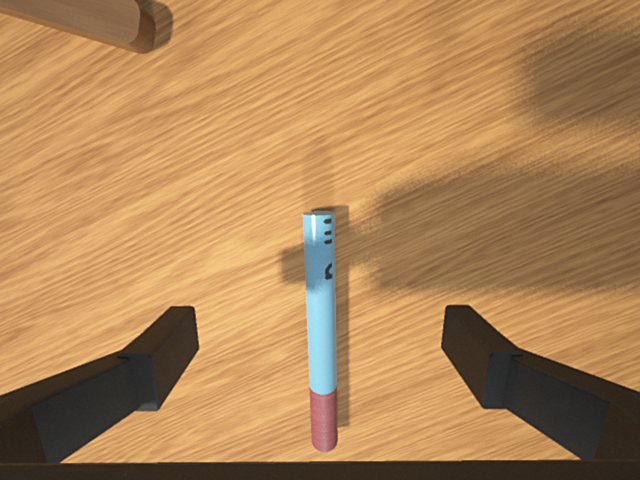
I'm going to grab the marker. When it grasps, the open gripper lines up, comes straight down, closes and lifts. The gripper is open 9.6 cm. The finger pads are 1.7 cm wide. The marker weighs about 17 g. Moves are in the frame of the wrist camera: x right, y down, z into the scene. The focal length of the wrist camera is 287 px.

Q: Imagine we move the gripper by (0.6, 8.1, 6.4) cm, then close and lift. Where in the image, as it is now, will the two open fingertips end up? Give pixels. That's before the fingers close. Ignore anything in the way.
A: (252, 428) and (408, 427)

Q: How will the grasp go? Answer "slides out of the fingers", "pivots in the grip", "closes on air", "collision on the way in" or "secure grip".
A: secure grip
